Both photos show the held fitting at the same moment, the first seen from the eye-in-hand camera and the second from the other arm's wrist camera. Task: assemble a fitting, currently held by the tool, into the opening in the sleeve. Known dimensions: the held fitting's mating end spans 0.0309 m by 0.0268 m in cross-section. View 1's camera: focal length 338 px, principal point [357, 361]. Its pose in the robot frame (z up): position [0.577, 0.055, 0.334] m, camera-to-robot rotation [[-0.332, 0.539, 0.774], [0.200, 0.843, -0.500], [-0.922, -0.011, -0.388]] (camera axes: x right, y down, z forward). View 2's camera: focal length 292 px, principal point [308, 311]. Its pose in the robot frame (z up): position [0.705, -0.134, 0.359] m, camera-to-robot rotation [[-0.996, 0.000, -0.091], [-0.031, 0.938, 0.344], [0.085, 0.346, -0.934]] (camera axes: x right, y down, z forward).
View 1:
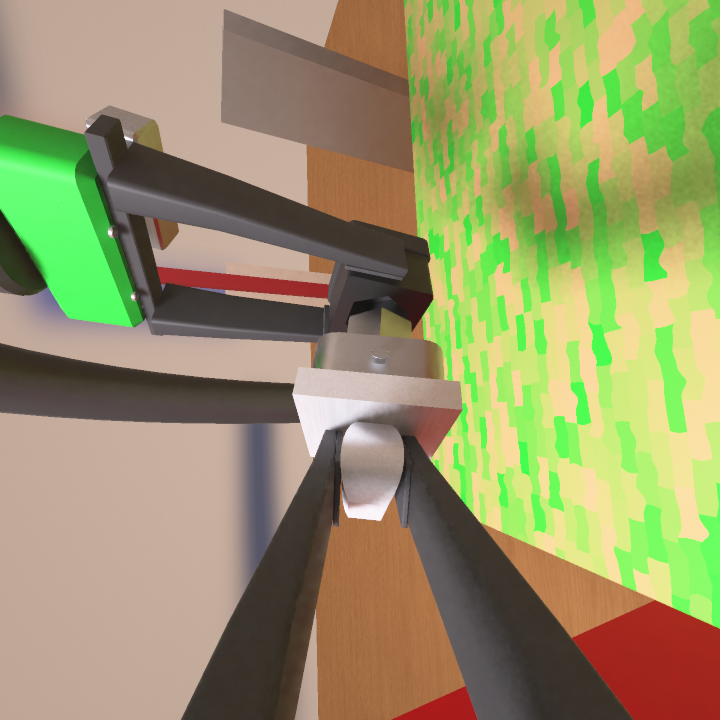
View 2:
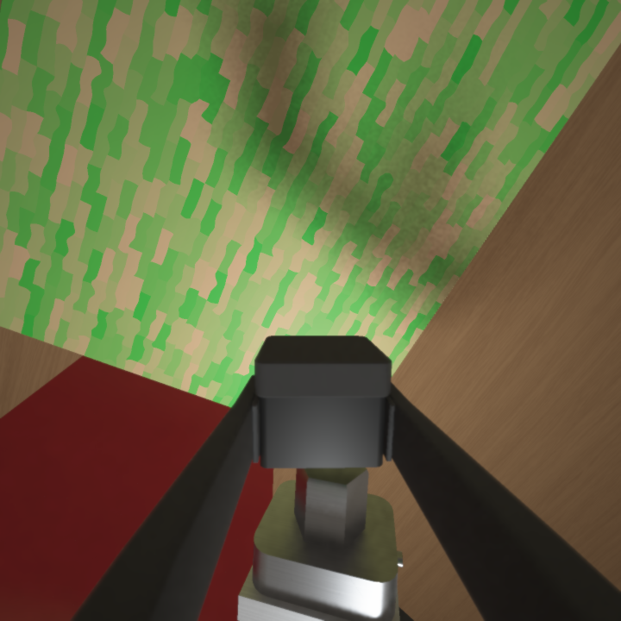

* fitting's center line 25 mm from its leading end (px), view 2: [328, 519]
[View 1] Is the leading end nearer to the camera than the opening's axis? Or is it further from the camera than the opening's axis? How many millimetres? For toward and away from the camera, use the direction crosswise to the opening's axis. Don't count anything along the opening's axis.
5.9 mm nearer
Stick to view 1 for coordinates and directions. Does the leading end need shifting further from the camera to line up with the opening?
yes
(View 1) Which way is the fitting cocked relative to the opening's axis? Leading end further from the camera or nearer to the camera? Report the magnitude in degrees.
1° nearer
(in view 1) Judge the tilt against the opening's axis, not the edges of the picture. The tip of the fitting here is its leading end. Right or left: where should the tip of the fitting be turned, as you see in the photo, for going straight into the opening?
left
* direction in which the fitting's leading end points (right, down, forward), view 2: [0.05, -1.00, -0.06]
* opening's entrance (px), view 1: [376, 319]
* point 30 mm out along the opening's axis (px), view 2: [317, 500]
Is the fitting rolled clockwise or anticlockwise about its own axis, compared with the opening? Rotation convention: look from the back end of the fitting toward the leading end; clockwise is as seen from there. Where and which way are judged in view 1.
anticlockwise
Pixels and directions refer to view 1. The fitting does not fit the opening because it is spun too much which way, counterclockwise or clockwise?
counterclockwise
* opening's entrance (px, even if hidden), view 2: [318, 436]
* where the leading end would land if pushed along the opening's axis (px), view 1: [378, 310]
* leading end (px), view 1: [379, 329]
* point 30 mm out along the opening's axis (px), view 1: [378, 370]
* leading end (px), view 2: [332, 463]
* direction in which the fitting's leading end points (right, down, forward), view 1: [0.09, -0.83, 0.55]
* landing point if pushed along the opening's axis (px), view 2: [332, 437]
